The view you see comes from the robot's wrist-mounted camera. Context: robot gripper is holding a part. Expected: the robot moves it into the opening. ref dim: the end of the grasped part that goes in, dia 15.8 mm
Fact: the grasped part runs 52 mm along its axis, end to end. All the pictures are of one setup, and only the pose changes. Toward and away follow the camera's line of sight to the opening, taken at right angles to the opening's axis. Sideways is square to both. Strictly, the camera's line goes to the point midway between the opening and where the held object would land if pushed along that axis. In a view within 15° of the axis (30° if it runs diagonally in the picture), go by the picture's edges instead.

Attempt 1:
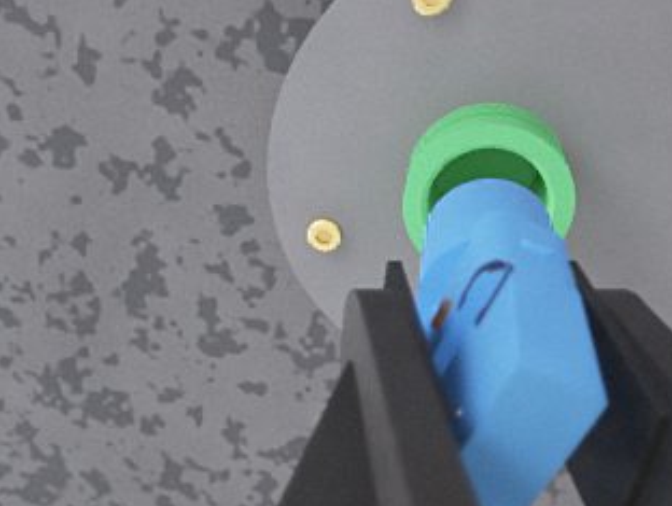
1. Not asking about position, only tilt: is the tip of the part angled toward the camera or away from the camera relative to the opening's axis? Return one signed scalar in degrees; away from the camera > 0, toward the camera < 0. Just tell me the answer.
0
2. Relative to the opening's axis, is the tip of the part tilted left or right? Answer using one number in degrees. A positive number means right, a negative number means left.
0
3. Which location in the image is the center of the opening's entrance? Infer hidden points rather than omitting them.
(486, 205)

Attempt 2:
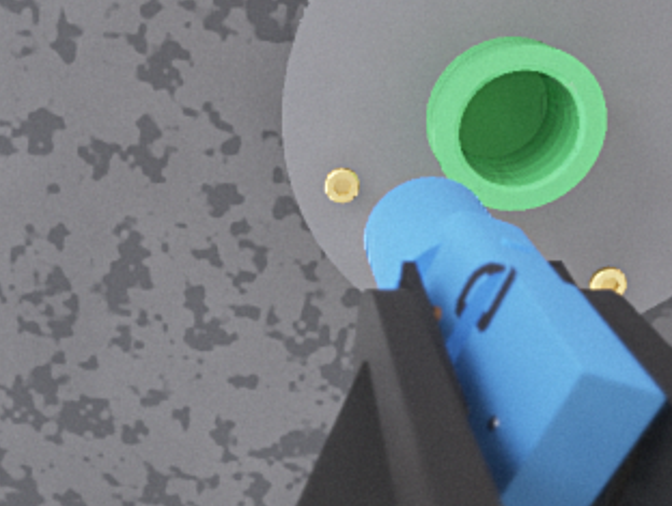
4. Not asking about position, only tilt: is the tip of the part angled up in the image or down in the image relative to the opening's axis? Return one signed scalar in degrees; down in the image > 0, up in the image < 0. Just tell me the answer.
-5
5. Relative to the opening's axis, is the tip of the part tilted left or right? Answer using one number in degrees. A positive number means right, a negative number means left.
-6
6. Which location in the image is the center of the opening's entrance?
(519, 130)

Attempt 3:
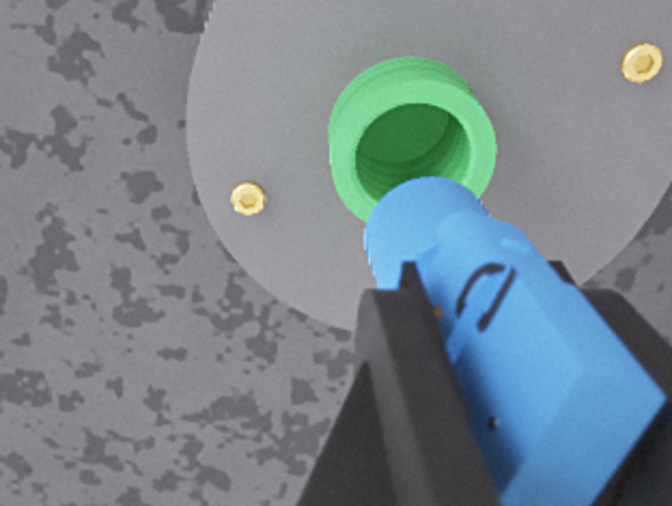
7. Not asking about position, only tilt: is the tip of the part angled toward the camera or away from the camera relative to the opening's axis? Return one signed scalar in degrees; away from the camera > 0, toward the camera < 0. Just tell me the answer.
2
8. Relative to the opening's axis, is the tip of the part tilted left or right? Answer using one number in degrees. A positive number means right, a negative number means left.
-5
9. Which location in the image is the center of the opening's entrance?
(412, 160)
